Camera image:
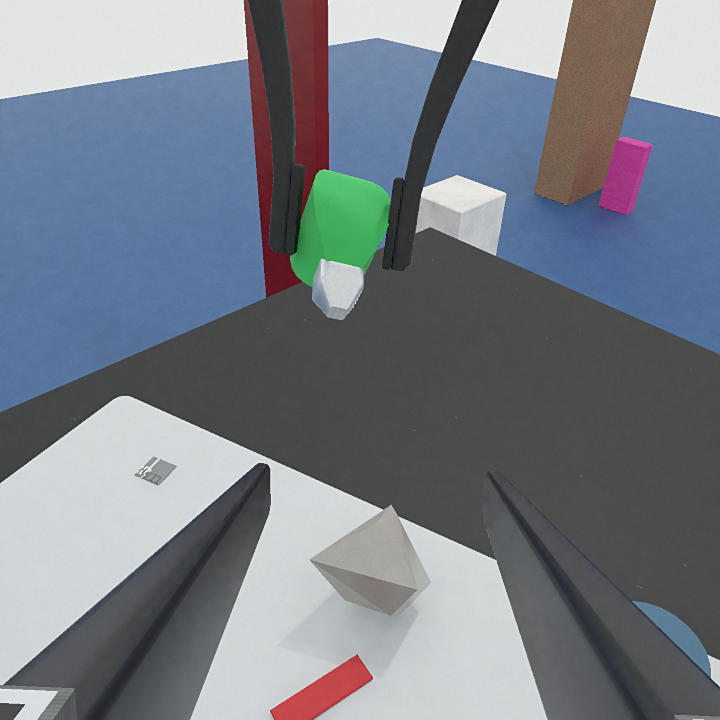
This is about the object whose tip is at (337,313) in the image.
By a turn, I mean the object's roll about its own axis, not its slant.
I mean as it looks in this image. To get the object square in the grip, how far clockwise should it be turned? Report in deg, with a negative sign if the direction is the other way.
-17

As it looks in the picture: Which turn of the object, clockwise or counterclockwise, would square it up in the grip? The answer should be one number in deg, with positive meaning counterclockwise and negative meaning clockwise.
17

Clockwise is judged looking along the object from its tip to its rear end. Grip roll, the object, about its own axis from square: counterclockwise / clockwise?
clockwise

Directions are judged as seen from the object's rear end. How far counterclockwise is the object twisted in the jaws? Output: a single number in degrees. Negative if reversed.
17

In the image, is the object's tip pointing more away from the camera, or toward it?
toward
